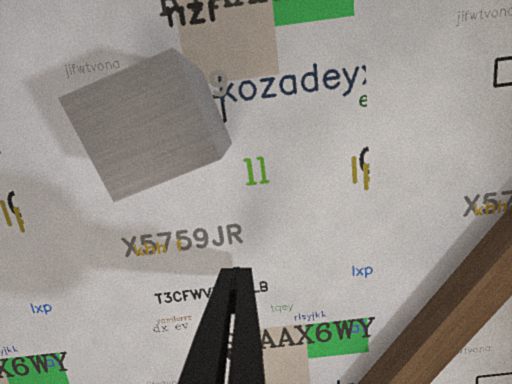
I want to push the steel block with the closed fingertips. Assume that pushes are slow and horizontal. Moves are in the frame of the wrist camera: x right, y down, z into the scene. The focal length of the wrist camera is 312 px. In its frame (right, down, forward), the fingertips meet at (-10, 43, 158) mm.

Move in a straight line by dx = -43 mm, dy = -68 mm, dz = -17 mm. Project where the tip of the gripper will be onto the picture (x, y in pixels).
(140, 138)

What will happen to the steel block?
It slides, and turns clockwise by about 45° (seen from above).
